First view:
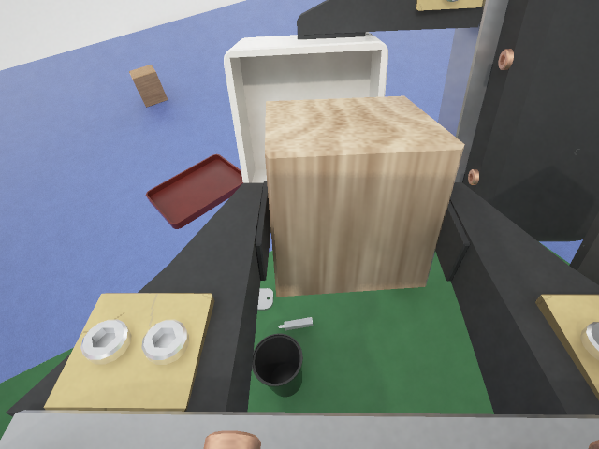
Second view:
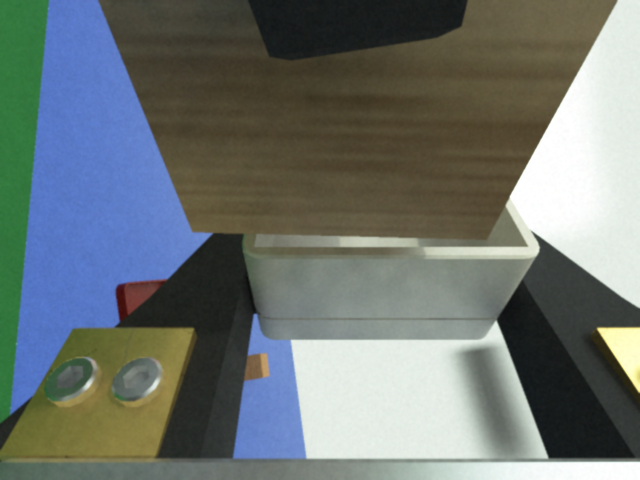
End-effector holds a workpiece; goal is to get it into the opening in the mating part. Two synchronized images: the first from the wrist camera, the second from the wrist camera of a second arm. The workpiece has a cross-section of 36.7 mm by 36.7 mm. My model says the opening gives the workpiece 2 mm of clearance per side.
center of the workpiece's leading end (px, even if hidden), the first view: (332, 162)
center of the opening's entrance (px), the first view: (307, 128)
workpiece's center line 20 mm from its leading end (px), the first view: (345, 196)
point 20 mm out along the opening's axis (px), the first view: (308, 155)
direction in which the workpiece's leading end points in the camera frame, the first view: [-0.07, -0.57, 0.82]
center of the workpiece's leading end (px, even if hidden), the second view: (338, 151)
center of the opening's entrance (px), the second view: (376, 168)
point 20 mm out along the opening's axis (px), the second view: (391, 55)
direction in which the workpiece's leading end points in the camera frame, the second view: [0.00, 0.64, 0.77]
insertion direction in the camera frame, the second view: [0.00, 0.71, 0.71]
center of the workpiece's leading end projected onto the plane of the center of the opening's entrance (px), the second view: (336, 191)
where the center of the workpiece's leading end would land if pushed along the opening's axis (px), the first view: (331, 151)
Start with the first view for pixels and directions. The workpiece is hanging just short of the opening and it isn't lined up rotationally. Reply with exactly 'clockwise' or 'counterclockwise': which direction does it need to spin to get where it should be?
counterclockwise
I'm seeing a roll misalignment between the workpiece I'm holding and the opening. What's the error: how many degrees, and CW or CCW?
2° CW
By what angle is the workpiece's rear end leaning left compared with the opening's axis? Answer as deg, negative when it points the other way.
-5
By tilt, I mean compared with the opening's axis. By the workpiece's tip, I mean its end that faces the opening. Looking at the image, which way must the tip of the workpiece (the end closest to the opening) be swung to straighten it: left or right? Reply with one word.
right
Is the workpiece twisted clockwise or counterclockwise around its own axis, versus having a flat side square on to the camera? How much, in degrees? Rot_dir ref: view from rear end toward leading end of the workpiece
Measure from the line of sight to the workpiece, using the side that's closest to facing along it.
21° clockwise
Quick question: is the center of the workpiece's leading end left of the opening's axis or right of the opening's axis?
right
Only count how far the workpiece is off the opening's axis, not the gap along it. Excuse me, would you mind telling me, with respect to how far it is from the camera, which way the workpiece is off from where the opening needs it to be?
Too far from the camera
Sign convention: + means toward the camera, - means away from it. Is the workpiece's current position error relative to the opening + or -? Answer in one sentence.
The error is -.
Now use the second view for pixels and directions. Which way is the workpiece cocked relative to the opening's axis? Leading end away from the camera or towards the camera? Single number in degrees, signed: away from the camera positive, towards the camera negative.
+5
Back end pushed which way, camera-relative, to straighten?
Away from the camera.
